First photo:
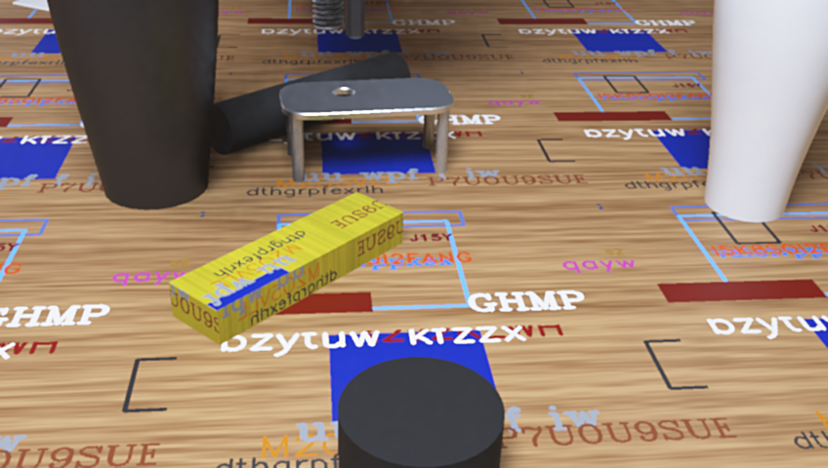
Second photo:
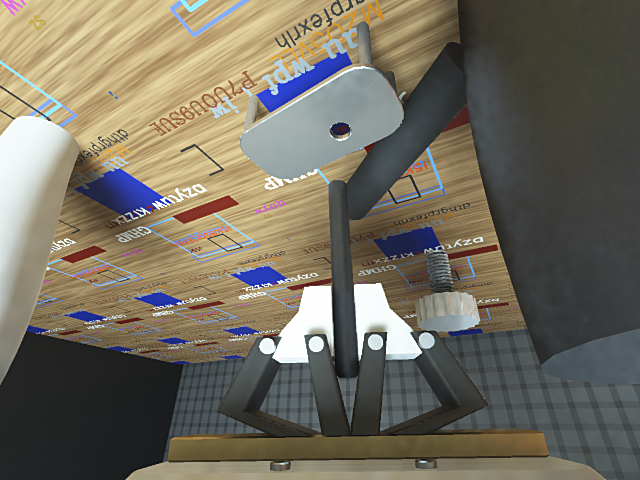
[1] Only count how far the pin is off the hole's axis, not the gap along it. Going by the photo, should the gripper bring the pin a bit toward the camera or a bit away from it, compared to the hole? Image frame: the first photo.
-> A bit toward the camera, 7.0 mm.
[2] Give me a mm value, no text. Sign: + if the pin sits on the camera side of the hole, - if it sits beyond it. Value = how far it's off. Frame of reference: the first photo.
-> -7.0
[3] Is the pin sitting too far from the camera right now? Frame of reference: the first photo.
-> Yes
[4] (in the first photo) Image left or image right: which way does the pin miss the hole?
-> Image right
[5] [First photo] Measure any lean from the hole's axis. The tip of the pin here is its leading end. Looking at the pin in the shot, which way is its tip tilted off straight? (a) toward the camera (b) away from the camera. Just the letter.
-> a
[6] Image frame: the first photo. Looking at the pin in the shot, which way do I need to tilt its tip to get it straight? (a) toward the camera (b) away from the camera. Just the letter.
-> b
